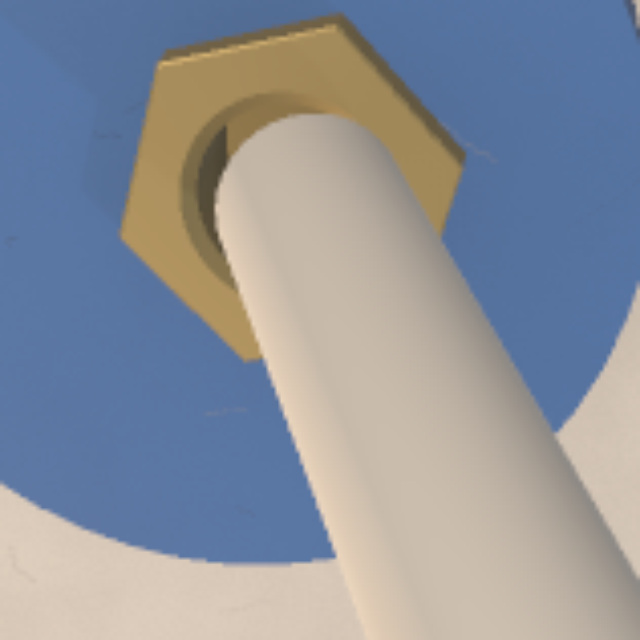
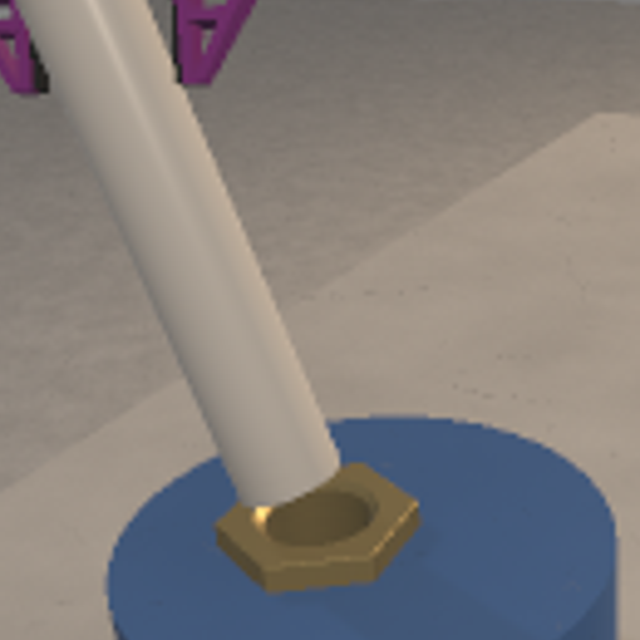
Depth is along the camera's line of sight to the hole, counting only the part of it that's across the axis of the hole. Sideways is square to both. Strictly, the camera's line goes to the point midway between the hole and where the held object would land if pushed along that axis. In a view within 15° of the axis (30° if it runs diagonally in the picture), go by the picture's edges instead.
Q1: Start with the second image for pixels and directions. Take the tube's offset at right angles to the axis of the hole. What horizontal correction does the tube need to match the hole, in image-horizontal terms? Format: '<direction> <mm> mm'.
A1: right 4.7 mm
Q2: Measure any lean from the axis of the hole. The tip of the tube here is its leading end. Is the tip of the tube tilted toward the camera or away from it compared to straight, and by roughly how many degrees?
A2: Toward the camera, 10°
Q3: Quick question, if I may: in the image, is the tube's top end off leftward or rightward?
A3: It is off 15° leftward.
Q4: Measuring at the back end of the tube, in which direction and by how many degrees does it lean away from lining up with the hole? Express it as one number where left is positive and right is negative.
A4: +15°
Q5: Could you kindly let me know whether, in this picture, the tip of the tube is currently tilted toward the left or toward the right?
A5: The tip is tilted toward the right.
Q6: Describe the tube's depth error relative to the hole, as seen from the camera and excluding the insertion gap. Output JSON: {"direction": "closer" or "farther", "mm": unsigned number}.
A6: {"direction": "closer", "mm": 1.6}
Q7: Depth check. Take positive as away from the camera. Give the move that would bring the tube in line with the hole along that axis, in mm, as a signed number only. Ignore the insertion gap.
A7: +1.6
